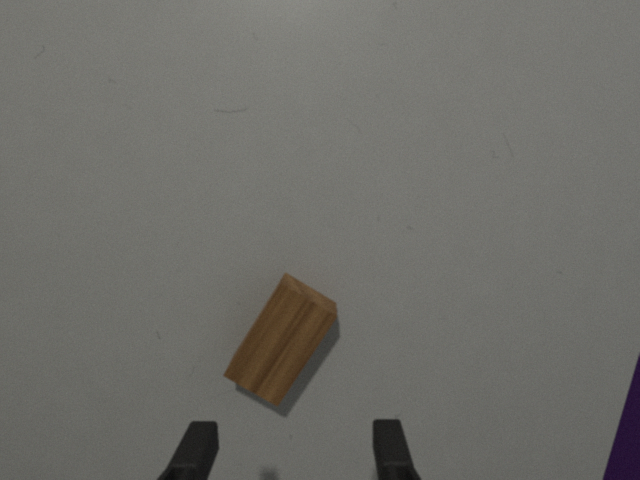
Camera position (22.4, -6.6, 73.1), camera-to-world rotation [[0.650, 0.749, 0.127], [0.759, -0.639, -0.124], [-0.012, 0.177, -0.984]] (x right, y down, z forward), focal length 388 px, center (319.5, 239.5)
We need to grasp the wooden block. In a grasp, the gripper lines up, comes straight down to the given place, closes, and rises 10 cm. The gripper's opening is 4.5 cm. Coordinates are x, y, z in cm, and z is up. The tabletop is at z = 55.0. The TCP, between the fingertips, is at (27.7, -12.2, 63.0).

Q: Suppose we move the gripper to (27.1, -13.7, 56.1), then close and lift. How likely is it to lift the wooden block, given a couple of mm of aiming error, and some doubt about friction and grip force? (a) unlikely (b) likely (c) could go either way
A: b
